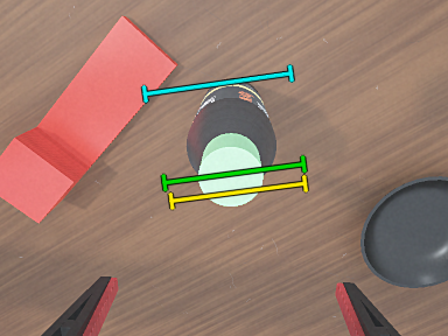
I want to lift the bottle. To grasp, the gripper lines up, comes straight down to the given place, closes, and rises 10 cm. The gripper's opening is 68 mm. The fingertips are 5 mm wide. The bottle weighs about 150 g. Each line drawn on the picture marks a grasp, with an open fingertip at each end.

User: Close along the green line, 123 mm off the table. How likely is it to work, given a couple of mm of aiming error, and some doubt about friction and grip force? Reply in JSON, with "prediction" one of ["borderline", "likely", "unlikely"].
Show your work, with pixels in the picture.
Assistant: Open fingertips: (164, 182) and (303, 164)
Way in: clear.
The fingers overlap it by 17 mm from their tips.
Width at the pads: 26 mm
Once gripped, the pads press on it about 15° from head-on.
Weight: about 150 g
Center of mass: (232, 129), 6 mm horizontally from the middle of where it's gripped
The pads can hold that.
Answer: {"prediction": "likely"}
